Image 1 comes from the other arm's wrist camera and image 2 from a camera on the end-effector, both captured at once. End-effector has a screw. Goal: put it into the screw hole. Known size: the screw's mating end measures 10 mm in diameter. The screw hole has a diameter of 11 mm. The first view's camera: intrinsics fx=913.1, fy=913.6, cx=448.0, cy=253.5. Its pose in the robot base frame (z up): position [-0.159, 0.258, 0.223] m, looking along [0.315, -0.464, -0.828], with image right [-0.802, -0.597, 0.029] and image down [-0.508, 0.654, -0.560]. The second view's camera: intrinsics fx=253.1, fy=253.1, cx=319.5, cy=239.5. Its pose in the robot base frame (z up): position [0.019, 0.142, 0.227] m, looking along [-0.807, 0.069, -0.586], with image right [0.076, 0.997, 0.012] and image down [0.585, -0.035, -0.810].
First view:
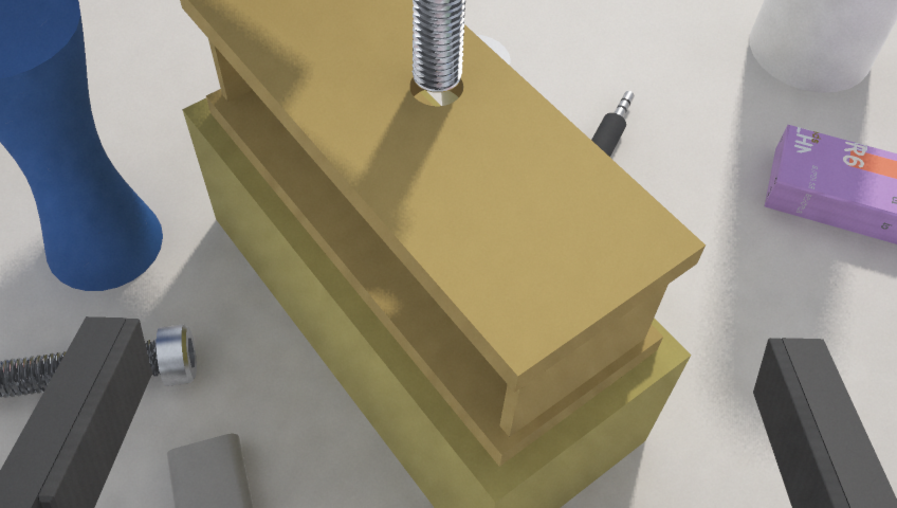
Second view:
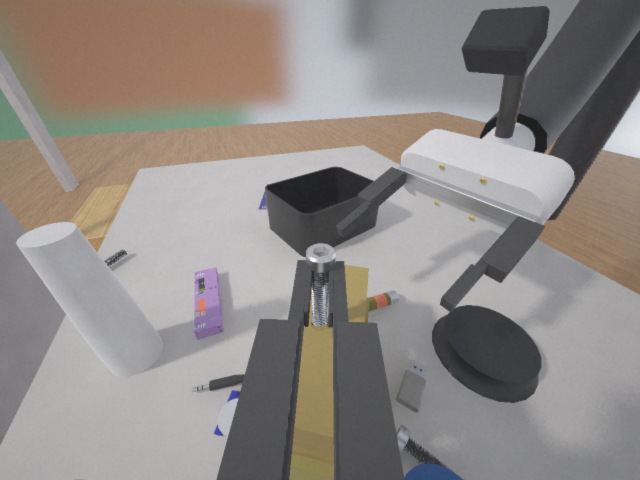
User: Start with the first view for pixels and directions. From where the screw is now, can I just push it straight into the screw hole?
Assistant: Yes. It's lined up and straight, so push it straight in.
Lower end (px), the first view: (436, 76)
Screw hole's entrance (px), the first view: (436, 86)
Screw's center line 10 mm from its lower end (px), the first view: (438, 38)
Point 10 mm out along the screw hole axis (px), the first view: (437, 49)
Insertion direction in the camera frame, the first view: [-0.03, 0.56, 0.83]
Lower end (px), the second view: (319, 320)
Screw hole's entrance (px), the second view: (319, 323)
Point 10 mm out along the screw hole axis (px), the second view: (319, 313)
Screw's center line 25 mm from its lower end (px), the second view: (320, 293)
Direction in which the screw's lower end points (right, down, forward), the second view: [-0.01, 0.81, 0.58]
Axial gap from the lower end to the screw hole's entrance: 3 mm
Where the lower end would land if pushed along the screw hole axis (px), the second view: (319, 323)
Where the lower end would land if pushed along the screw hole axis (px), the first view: (436, 86)

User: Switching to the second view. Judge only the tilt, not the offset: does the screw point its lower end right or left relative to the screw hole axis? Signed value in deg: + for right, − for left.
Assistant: 0

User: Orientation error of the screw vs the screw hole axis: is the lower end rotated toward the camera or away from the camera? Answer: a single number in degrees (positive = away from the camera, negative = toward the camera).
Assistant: 0
